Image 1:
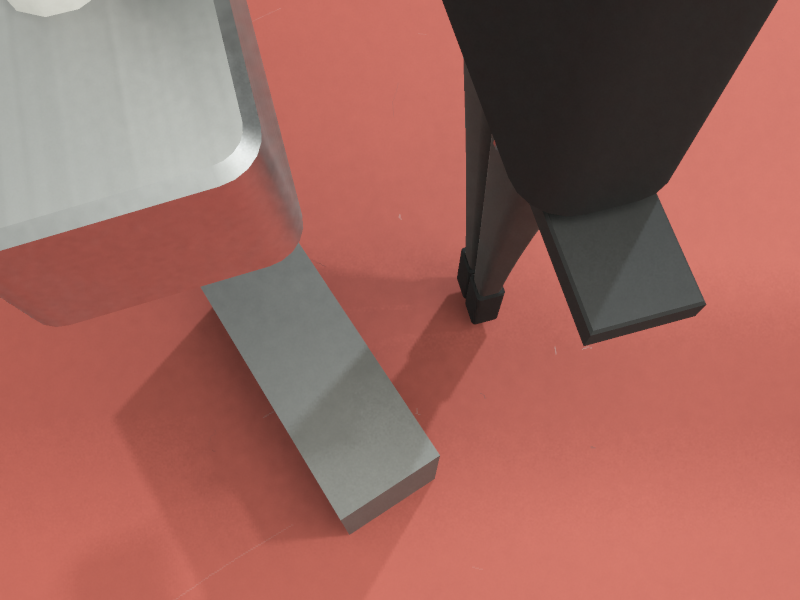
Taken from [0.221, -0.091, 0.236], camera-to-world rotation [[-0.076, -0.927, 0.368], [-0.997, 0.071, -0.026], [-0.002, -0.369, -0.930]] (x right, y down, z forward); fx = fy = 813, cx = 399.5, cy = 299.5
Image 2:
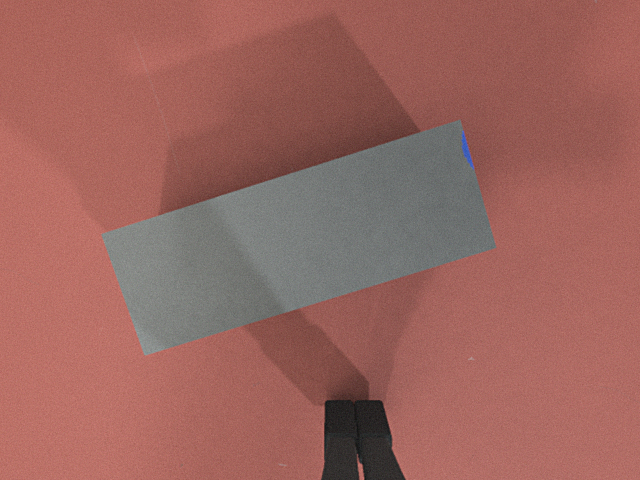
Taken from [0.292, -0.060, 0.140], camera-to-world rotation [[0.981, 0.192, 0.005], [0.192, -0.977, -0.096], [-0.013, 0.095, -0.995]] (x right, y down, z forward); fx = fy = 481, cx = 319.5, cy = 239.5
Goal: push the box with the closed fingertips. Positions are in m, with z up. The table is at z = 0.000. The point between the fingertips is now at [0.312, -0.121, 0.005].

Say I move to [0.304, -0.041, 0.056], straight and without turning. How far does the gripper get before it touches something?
About 0.045 m

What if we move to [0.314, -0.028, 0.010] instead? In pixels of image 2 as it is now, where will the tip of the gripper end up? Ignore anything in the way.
[434, 87]

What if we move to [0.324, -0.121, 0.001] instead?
[393, 415]

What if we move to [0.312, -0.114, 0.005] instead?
[358, 387]

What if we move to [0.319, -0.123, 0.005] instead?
[376, 422]
